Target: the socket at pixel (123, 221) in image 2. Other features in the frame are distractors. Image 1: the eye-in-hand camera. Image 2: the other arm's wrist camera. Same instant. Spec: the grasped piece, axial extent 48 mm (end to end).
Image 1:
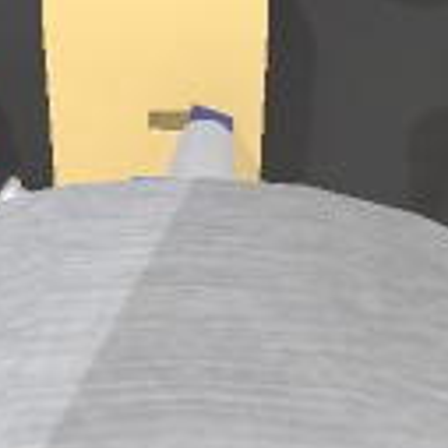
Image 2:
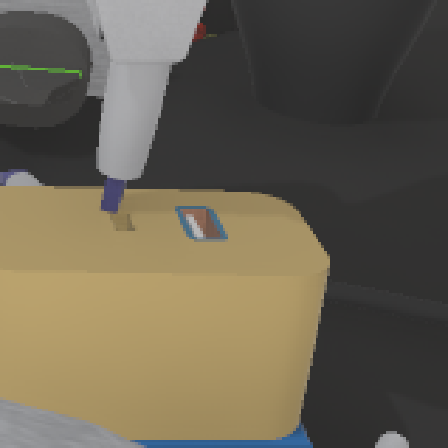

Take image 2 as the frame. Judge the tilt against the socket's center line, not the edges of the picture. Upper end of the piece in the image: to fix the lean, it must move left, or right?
left
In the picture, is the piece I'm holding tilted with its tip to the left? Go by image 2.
Yes
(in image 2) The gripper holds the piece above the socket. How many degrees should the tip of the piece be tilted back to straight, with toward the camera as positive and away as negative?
+4°
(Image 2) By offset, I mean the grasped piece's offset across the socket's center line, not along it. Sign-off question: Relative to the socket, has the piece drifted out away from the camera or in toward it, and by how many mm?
Out away from the camera, 6.0 mm
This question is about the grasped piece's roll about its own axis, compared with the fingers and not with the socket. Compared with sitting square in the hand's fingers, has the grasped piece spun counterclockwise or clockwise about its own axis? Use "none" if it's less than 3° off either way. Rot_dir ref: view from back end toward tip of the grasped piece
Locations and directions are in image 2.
clockwise
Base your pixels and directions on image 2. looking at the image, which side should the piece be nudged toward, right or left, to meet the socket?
right
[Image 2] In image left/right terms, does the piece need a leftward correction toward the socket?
No
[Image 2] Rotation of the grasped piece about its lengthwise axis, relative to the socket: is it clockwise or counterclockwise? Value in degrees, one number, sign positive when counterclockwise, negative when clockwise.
-18
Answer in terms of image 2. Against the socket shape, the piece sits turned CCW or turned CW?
CW
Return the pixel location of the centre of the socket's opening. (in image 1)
[172, 121]
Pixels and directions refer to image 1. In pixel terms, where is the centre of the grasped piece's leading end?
[210, 117]
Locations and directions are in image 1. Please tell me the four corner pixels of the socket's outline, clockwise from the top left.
[149, 112], [194, 112], [194, 130], [150, 130]
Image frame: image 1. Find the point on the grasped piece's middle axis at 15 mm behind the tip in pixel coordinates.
[202, 169]
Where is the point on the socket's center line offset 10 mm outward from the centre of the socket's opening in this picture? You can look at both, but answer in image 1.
[171, 149]
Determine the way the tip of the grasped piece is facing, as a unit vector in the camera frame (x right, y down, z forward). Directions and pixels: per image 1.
[0.09, -0.61, 0.79]
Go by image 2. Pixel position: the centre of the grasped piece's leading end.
[111, 203]
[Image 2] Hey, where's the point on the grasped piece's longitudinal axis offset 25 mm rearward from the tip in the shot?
[137, 77]
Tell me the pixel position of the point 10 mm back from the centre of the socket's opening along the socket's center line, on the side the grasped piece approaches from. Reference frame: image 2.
[127, 168]
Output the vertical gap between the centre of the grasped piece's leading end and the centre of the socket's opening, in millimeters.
0.5 mm
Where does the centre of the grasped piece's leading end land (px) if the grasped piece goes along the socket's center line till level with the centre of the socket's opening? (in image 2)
[111, 206]
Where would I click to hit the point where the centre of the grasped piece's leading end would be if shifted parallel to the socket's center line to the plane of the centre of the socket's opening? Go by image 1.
[210, 115]
